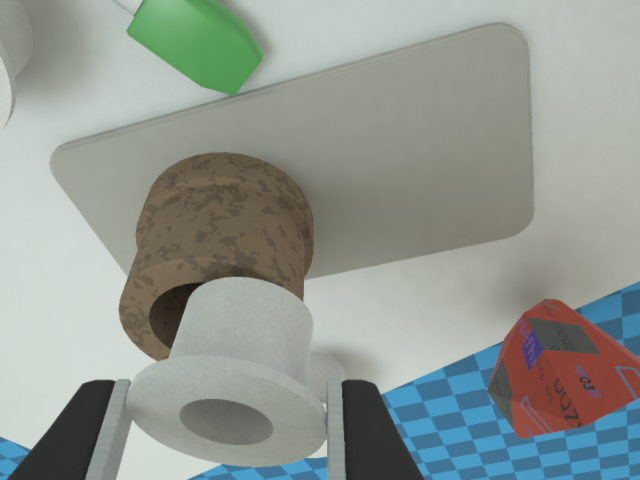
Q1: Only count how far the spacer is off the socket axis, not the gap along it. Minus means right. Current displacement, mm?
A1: -7.0 mm

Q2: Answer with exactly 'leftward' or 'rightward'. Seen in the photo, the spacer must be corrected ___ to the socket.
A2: leftward

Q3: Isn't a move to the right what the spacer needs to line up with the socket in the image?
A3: No

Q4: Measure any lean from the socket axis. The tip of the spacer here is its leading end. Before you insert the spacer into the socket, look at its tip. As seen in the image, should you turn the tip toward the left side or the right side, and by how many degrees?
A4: The left side, 5 degrees

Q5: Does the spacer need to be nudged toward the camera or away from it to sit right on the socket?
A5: Away from it

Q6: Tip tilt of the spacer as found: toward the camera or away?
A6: As found, the tip is tilted 4° toward the camera.
